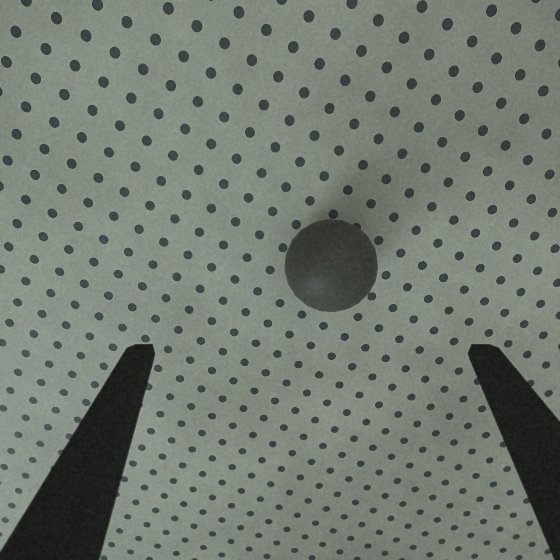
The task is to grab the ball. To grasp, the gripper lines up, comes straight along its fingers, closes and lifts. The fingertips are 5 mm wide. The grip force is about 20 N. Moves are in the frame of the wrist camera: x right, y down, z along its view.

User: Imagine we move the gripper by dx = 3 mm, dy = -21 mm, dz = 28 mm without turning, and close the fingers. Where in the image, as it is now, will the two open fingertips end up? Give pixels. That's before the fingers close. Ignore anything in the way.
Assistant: (187, 276) and (443, 276)

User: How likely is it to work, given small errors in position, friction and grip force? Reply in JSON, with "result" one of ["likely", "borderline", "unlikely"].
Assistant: {"result": "likely"}

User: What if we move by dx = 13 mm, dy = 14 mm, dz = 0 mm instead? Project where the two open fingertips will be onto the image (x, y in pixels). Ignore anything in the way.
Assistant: (199, 396) and (514, 395)
